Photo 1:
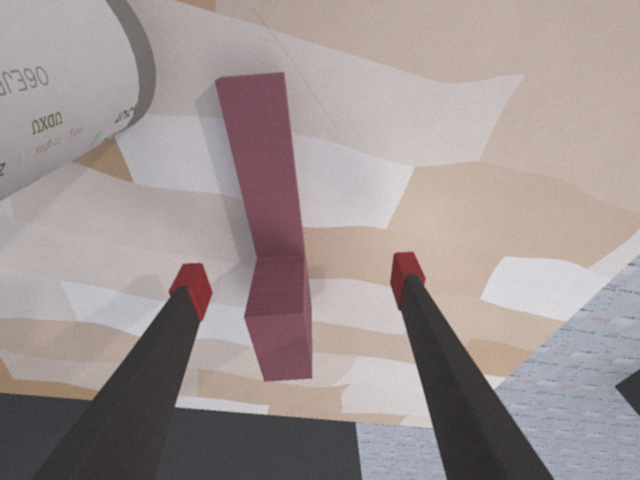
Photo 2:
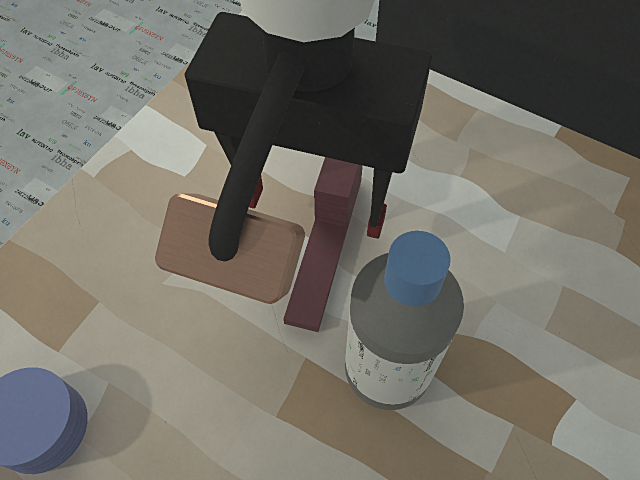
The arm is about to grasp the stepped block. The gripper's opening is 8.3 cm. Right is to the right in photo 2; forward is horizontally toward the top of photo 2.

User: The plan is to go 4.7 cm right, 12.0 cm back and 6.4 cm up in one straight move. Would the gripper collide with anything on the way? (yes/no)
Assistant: yes
